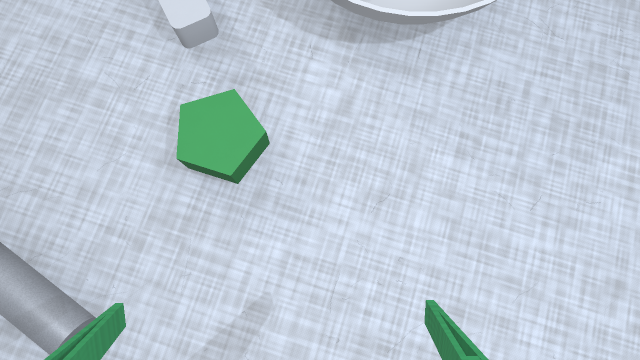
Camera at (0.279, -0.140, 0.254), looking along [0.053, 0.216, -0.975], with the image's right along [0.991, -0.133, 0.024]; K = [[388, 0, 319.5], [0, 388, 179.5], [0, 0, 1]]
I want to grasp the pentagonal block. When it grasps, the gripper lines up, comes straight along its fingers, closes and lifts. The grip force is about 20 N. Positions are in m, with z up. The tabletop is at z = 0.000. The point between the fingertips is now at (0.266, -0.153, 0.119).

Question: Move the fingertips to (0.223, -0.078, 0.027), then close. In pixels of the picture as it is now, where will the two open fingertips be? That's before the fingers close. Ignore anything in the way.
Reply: (121, 176) and (288, 175)

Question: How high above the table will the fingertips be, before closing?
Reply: 0.027 m

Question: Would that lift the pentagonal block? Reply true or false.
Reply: false

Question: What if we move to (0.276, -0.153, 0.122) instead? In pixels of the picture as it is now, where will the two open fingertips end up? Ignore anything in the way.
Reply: (155, 310) and (459, 307)

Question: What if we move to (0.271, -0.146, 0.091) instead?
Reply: (169, 286) and (414, 284)

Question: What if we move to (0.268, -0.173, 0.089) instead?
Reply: (166, 357) and (417, 354)

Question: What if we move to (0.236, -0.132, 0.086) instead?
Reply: (88, 264) and (324, 262)

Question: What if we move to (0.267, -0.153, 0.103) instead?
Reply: (148, 309) and (416, 306)

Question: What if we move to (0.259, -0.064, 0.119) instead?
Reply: (100, 71) and (363, 72)
